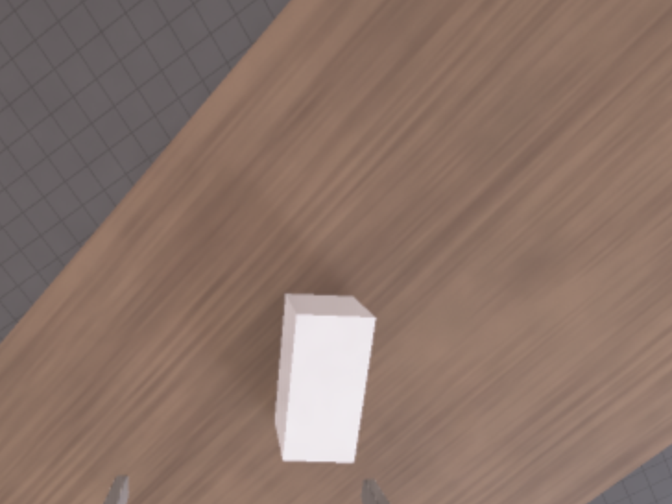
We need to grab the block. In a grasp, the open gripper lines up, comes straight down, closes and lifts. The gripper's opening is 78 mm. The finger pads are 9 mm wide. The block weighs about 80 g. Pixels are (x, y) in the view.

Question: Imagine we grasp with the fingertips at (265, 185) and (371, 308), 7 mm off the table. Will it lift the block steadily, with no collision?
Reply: No.
